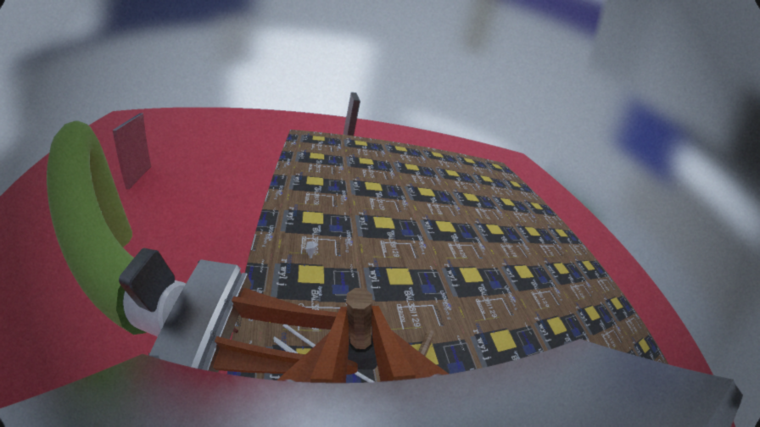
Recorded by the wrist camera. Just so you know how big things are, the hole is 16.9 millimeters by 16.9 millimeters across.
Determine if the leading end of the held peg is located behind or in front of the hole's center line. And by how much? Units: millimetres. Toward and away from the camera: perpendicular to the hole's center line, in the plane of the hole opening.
0 mm
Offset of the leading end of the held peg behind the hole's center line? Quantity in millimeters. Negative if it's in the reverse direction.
0
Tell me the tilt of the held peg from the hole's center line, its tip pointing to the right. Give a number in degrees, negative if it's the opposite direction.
0
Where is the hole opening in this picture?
[361, 341]
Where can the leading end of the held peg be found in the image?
[360, 340]
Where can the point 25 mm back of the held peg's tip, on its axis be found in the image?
[360, 323]
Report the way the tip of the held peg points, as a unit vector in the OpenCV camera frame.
[-0.04, 0.81, 0.59]
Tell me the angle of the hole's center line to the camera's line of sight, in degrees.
27
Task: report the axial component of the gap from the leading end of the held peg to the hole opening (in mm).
2
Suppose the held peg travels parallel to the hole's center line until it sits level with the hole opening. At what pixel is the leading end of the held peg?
[361, 341]
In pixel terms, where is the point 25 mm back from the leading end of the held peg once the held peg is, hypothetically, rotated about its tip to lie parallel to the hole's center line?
[360, 323]
